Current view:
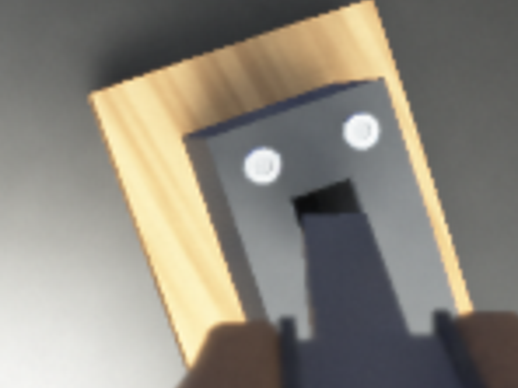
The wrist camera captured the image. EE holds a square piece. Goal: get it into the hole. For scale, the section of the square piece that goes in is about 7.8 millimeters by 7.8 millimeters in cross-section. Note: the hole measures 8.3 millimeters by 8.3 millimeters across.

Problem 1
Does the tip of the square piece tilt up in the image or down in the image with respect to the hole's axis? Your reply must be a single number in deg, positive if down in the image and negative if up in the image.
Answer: -7
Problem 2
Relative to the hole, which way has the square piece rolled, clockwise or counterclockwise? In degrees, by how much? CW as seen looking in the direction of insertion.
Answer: Clockwise, 16°
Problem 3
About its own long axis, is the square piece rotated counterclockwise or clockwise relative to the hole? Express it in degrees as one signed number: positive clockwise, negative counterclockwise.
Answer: 16
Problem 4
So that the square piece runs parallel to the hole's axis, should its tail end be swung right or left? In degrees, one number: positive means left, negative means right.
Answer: -11
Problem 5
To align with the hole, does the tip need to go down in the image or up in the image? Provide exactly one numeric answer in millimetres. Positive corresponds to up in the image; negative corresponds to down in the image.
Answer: 3
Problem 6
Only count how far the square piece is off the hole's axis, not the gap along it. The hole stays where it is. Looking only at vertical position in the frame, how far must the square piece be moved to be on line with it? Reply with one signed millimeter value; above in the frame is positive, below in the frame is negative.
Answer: +3 mm
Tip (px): [335, 245]
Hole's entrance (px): [331, 218]
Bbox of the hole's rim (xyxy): [291, 177, 369, 259]
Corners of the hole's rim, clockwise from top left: [291, 199], [350, 177], [369, 237], [311, 259]
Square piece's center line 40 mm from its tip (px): [357, 347]
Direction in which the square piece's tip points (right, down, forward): [0.02, -0.27, 0.96]
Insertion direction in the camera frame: [-0.18, -0.14, 0.97]
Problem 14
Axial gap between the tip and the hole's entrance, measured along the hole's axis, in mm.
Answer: Hard to tell from nearly end-on: about 4 to 21 mm. A look from the side would help.
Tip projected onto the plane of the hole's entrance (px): [318, 238]
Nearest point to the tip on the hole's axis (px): [347, 224]
